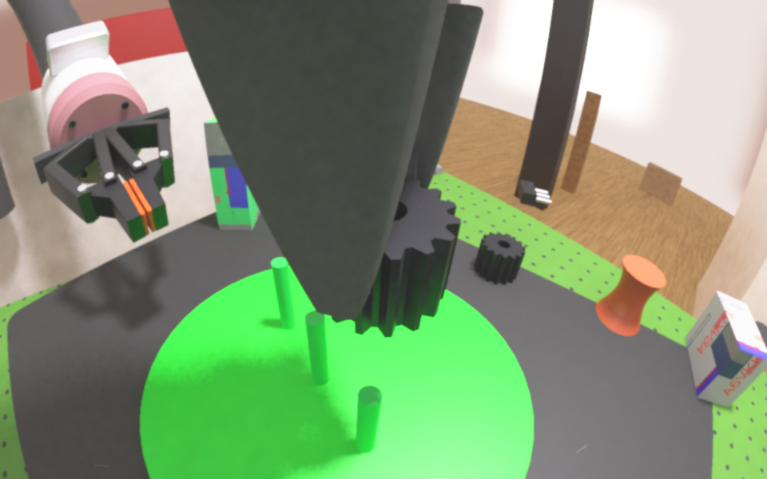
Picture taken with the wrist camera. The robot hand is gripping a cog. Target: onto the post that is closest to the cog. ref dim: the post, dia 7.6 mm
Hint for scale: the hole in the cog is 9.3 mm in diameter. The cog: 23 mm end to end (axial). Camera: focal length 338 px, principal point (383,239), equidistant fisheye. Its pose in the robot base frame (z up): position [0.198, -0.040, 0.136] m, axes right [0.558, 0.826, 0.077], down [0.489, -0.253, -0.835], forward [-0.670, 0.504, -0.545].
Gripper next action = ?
Swing the cog's tail end 5° to the far side, pivoting on its leading end. Shift the cog 10.1 mm to the near side. Then push it straight on.
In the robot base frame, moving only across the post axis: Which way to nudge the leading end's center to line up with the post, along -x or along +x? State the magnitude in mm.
8.0 mm +x
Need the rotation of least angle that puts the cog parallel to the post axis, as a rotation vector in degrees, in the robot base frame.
[-4, -3, 0]
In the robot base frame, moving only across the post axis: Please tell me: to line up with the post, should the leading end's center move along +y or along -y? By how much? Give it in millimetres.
6.1 mm -y
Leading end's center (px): (380,286)
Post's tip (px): (370,395)
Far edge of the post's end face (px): (371,385)
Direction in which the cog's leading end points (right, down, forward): [-0.05, 0.79, 0.61]
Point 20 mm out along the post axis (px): (373,357)
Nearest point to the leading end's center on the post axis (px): (377,315)
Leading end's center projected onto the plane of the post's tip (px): (372,369)
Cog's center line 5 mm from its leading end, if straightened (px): (382,270)
